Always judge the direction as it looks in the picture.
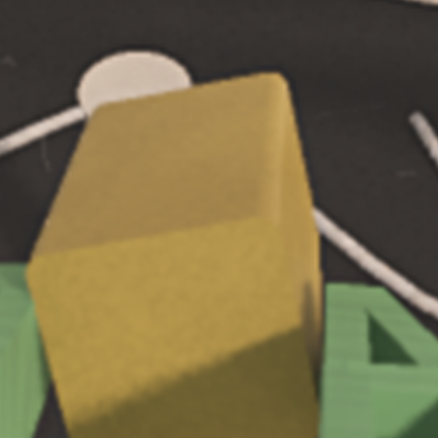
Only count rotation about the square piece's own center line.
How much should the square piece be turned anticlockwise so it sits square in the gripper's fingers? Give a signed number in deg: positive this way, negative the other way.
-13.9
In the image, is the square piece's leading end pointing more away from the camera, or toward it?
away
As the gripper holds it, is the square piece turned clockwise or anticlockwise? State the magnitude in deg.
anticlockwise, 13.9 deg
